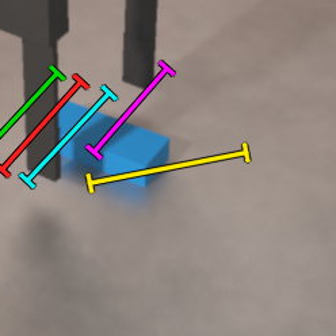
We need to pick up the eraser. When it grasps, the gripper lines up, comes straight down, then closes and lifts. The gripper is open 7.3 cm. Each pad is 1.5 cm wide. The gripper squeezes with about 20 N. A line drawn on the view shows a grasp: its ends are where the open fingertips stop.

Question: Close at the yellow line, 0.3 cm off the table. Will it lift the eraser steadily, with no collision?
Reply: No.
